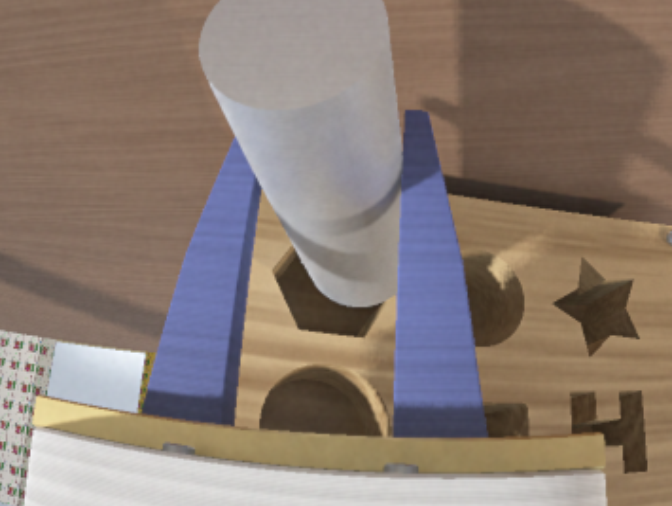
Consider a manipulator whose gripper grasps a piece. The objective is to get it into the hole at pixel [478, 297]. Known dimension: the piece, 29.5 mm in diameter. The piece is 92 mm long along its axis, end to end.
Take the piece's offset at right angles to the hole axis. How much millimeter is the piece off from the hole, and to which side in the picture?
36.3 mm to the left
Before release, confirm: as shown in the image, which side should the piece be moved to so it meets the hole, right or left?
Right
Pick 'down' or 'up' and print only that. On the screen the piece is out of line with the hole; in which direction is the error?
up
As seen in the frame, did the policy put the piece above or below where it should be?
Above
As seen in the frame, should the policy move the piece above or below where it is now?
Below
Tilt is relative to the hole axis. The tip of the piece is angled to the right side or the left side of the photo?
It is angled to the right side.
